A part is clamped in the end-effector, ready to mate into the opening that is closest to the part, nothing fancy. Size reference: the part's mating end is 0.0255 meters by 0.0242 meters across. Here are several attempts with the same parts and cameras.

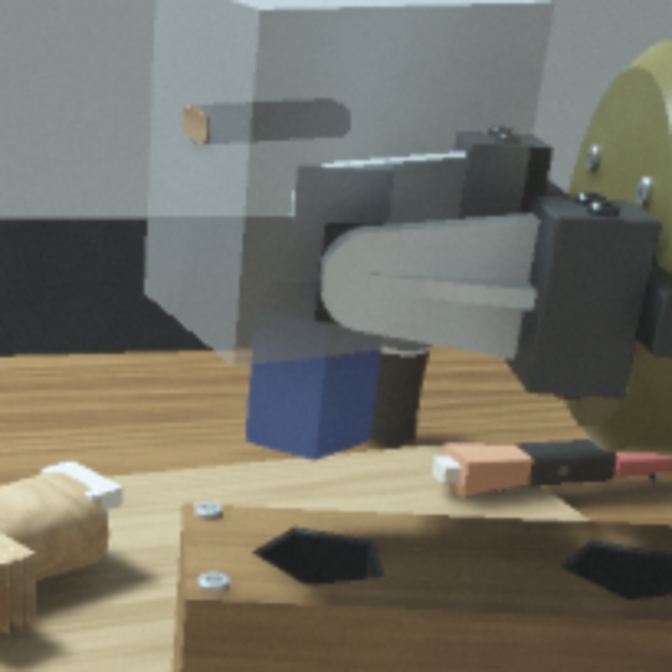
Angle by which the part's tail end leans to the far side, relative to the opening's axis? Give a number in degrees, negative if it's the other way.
-2
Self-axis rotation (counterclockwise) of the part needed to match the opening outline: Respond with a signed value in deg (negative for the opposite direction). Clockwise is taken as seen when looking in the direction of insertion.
-22
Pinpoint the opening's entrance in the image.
[321, 555]

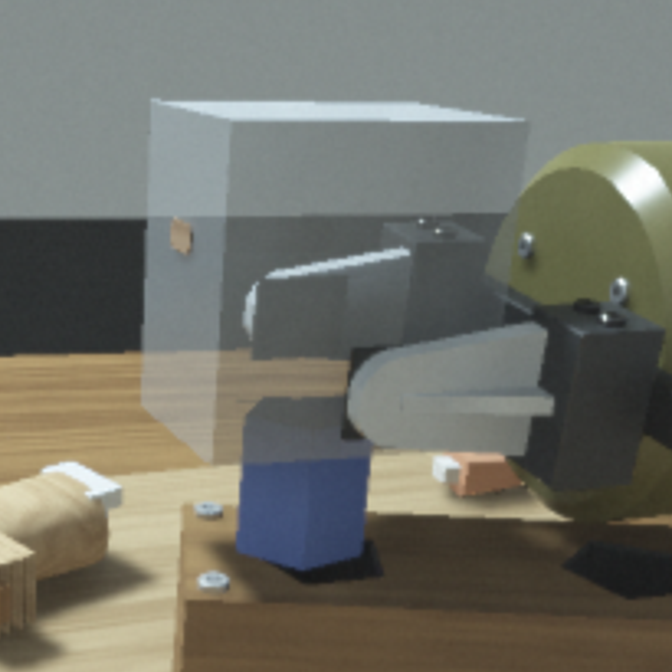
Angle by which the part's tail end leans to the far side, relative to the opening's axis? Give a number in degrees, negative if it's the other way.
5
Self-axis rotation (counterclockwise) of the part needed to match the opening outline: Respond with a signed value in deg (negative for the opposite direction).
-18
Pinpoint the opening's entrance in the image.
[321, 555]

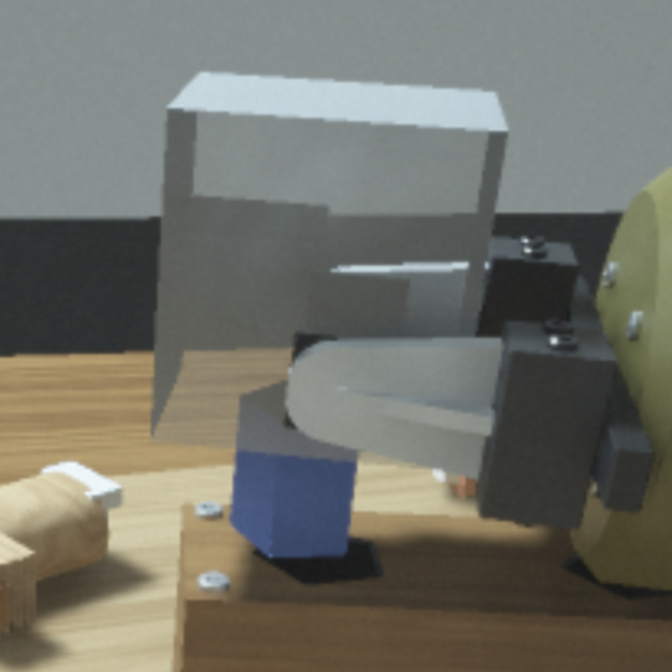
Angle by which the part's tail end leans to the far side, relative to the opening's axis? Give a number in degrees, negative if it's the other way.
0
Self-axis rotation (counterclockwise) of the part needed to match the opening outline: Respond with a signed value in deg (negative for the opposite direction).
9
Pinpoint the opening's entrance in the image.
[321, 555]

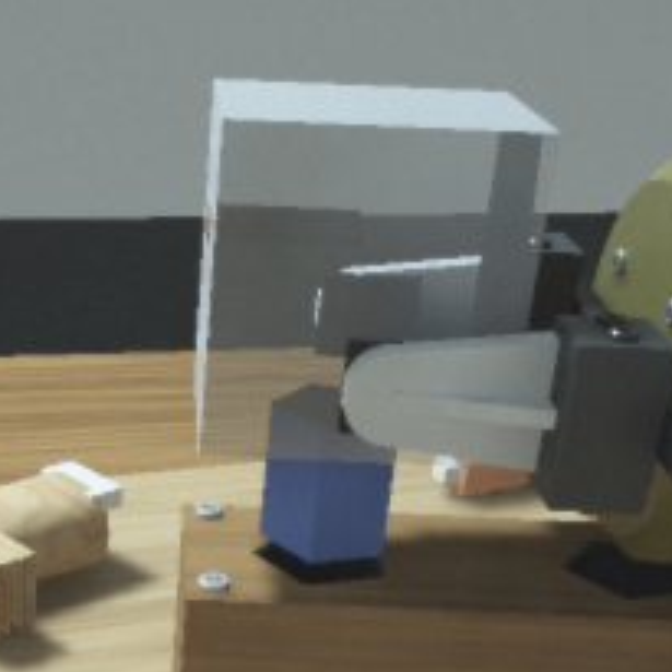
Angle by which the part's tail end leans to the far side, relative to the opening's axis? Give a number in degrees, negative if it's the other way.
0
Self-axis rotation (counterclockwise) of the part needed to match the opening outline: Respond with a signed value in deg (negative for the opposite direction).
0
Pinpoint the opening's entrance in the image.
[321, 555]

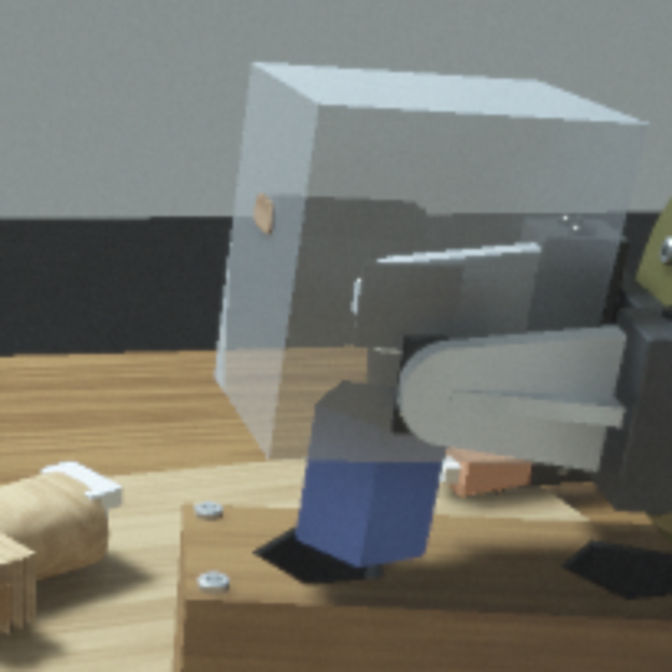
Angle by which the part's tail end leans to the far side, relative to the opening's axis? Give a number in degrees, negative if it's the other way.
1
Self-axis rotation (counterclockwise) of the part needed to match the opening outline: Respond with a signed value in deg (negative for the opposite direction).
-11
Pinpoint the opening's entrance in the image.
[321, 555]

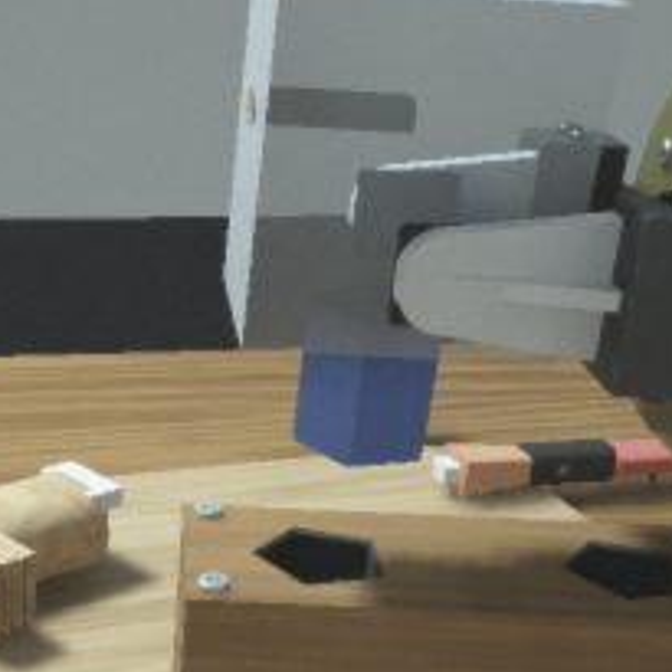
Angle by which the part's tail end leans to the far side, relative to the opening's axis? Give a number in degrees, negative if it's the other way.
-1
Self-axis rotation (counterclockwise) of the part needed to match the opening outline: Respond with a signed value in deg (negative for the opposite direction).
-2
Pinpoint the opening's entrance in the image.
[321, 555]

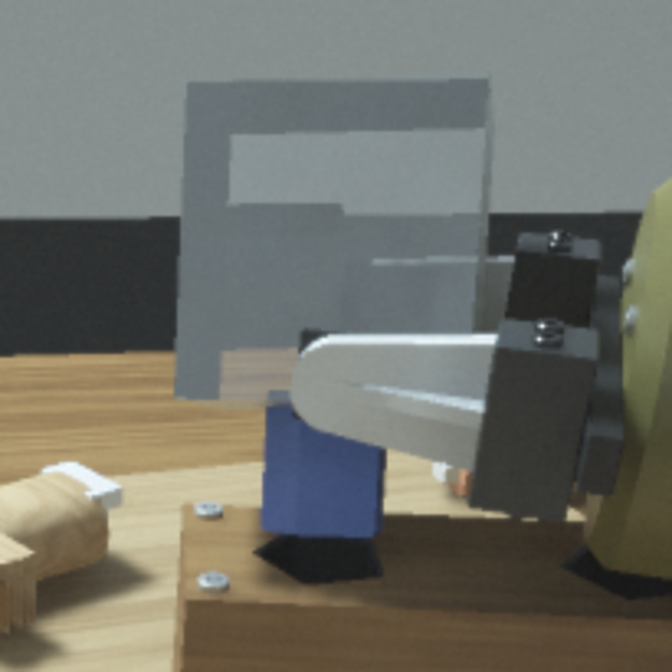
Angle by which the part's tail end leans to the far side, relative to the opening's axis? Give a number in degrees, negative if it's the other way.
22
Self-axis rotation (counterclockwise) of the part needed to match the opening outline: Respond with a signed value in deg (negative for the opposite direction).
15
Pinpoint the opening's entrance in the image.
[321, 555]

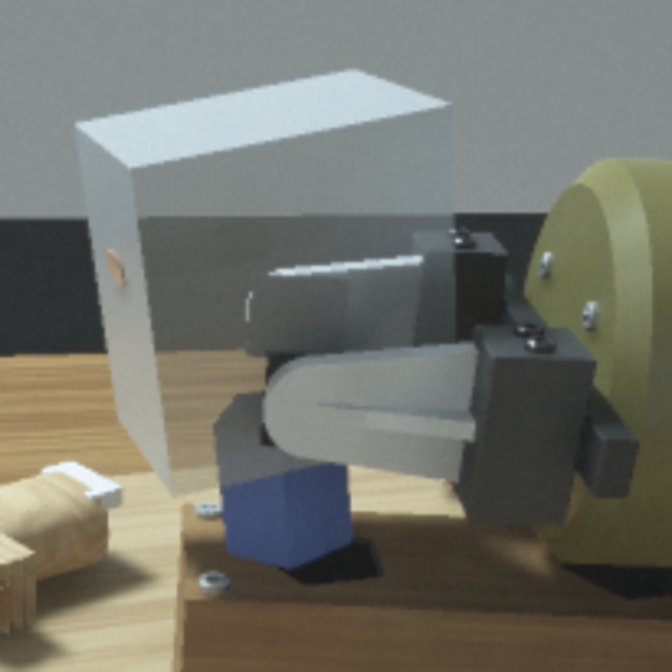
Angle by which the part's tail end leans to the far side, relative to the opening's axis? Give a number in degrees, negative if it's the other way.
-3
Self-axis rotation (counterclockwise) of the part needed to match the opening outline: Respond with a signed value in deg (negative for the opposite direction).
-15
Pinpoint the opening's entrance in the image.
[321, 555]
